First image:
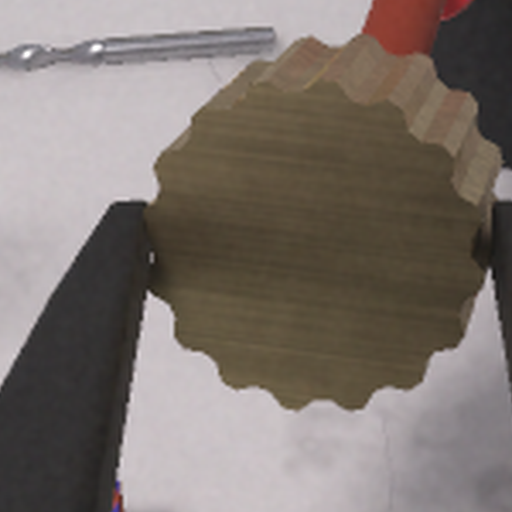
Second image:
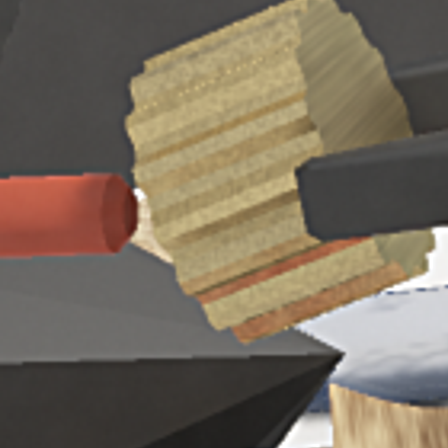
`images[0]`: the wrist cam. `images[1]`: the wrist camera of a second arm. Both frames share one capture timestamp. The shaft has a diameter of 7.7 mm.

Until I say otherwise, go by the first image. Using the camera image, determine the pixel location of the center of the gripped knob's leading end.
(347, 188)
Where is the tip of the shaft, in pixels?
(359, 150)
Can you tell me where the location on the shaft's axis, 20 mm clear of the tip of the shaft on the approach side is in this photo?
(315, 281)
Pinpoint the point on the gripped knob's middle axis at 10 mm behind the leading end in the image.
(326, 222)
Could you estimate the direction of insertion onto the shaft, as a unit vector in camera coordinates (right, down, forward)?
[0.21, -0.61, 0.76]
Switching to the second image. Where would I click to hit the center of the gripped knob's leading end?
(206, 198)
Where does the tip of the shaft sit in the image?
(131, 212)
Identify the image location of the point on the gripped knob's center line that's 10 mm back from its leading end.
(298, 161)
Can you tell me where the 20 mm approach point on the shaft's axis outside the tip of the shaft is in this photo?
(331, 204)
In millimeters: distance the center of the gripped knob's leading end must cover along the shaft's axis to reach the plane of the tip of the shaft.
7.6 mm
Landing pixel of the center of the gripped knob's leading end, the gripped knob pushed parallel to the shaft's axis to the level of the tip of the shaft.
(131, 201)
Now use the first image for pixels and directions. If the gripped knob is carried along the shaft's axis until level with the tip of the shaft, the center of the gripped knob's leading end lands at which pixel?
(363, 142)
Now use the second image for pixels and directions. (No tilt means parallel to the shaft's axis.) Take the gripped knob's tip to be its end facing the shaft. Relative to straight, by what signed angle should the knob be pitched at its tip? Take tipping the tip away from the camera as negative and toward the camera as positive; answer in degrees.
+5°
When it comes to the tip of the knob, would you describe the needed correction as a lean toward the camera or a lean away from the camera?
Toward
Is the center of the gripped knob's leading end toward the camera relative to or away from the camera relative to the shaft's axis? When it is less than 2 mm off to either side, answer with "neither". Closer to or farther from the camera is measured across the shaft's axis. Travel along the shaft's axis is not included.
neither
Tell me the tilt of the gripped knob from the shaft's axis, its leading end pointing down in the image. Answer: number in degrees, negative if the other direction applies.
19
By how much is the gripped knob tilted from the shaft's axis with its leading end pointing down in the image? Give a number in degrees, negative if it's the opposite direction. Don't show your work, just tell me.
19
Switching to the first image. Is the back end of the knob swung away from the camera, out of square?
No
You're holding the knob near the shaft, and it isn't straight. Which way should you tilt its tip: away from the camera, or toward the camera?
toward
